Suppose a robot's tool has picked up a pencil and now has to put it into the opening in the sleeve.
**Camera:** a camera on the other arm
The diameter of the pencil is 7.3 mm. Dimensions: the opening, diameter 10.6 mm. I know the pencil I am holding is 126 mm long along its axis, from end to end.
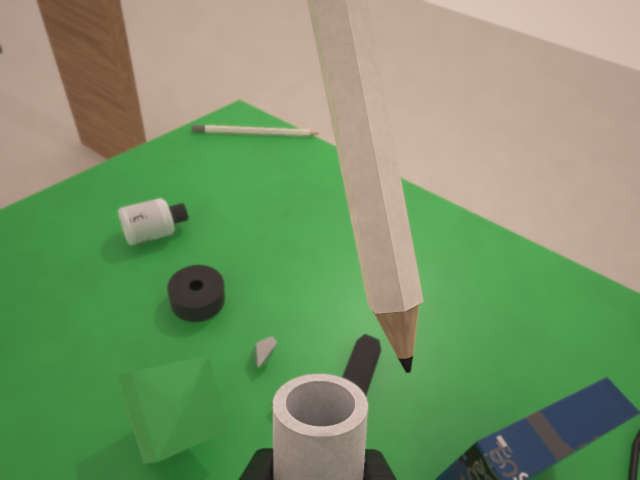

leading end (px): (408, 371)
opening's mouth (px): (320, 401)
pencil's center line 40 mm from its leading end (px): (348, 61)
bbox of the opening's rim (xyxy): [285, 380, 354, 426]
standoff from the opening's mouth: 10.0 mm
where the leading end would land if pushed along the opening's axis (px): (402, 434)
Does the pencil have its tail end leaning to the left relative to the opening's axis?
yes
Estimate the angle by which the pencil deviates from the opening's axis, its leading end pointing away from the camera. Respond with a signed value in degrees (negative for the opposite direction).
-9
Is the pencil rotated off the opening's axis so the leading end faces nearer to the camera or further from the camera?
nearer
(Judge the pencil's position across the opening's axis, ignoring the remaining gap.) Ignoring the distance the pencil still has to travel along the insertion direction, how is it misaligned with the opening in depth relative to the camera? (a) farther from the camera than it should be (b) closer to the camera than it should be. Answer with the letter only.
b
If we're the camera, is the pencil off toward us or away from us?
toward us
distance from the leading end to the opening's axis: 13.0 mm
